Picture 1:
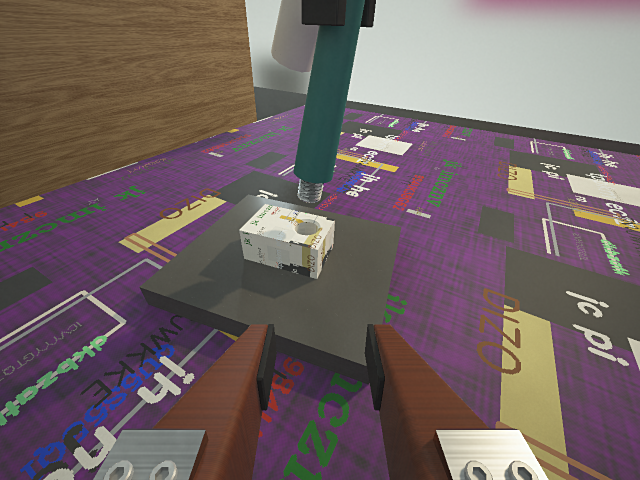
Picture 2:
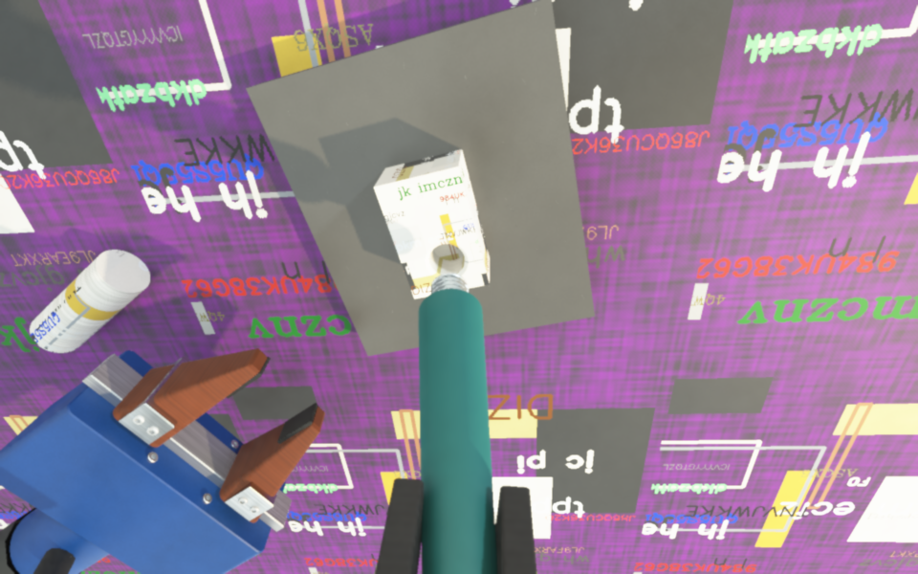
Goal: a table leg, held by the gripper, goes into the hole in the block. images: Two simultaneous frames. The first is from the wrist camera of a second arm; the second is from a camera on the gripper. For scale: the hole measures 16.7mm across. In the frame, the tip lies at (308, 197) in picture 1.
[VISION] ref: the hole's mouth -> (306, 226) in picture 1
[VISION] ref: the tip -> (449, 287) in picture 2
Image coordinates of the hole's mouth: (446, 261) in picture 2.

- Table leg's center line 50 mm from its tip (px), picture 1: (322, 120)
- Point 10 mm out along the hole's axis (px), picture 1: (306, 214)
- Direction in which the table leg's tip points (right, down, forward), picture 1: [-0.18, 0.80, 0.57]
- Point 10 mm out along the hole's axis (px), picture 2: (445, 272)
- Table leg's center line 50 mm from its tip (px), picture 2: (452, 379)
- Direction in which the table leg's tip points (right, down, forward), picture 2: [-0.04, -0.62, 0.78]
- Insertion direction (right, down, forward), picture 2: [0.06, -0.52, 0.85]
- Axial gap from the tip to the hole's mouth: 22 mm
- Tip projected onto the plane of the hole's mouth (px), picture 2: (452, 261)
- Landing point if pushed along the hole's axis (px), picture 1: (308, 224)
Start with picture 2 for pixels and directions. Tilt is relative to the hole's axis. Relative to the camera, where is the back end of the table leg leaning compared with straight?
Away from the camera
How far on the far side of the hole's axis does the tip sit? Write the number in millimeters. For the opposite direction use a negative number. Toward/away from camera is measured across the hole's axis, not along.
0
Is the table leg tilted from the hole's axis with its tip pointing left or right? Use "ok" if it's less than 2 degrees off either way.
Left
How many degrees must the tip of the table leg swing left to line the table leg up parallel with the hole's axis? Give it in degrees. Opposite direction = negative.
-6
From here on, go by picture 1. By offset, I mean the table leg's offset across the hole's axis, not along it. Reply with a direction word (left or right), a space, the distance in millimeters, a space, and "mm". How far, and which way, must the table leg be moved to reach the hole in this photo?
left 2 mm
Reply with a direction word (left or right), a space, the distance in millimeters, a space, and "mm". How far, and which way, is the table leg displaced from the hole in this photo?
right 2 mm
